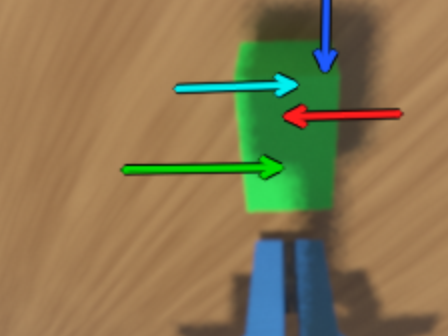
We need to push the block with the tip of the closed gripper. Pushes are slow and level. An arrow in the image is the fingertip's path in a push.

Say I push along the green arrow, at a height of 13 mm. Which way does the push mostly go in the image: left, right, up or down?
right

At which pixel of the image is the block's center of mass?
(287, 128)

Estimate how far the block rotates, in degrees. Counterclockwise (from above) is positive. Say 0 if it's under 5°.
22
